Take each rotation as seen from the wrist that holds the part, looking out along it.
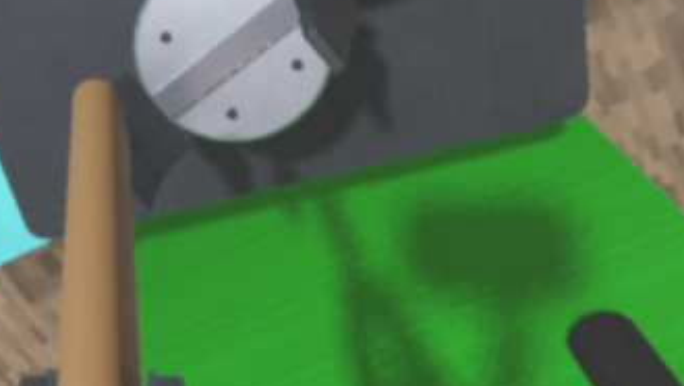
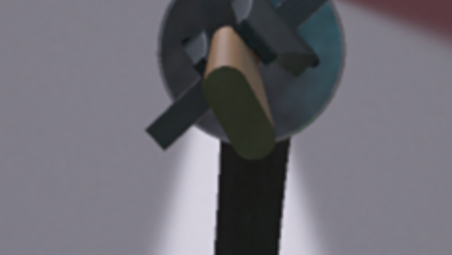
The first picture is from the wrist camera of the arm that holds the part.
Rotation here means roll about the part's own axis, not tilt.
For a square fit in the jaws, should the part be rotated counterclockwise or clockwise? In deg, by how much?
Clockwise, 14 deg
